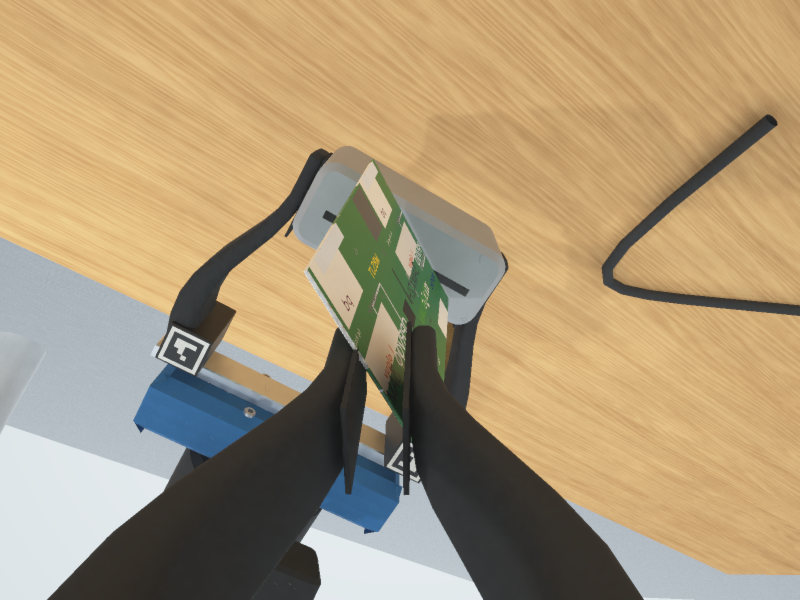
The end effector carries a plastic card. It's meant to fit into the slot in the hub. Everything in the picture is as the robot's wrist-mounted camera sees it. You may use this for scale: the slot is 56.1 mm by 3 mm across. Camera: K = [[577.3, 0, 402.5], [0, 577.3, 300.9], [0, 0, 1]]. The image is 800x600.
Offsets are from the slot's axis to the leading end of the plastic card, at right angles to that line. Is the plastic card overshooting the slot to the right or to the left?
right
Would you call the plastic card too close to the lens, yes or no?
Yes
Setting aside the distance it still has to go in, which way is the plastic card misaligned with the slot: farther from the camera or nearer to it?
Nearer
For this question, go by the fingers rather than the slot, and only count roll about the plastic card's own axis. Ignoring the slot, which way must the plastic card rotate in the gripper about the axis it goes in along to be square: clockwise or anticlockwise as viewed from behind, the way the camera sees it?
clockwise
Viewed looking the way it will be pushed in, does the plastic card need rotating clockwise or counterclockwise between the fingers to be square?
clockwise
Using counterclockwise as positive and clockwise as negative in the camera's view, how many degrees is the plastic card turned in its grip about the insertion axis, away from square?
+27.1°
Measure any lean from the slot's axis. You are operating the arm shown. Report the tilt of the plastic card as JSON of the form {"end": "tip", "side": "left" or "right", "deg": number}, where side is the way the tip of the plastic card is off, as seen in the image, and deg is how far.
{"end": "tip", "side": "right", "deg": 3.5}
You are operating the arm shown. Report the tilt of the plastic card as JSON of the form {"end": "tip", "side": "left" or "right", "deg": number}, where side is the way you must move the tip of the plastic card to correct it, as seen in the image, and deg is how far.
{"end": "tip", "side": "left", "deg": 3.5}
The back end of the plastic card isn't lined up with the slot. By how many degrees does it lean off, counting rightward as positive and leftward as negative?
-3.5°
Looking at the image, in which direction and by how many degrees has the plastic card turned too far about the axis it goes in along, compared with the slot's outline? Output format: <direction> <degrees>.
clockwise 32.5
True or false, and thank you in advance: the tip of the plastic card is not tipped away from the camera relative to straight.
True
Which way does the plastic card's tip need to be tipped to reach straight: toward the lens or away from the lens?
Away from the lens, by 3.8°.
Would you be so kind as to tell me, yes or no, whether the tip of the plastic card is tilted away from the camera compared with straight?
No
